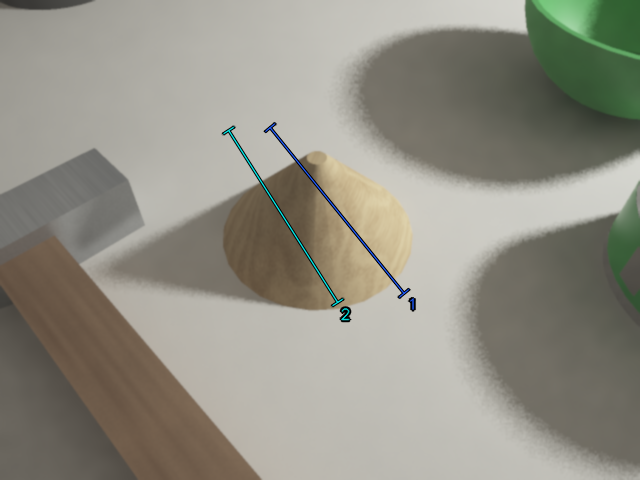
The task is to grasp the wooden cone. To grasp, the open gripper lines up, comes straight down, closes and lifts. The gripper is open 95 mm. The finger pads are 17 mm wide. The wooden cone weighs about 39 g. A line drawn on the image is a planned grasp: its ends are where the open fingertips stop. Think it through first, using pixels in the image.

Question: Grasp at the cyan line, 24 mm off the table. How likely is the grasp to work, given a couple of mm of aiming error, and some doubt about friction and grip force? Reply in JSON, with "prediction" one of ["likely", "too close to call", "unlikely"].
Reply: Open fingertips: (228, 130) and (337, 302)
Way in: clear.
The fingers overlap it by 9 mm from their tips.
They meet a corner or a slope.
That's too steep for friction to hold.
Answer: {"prediction": "unlikely"}
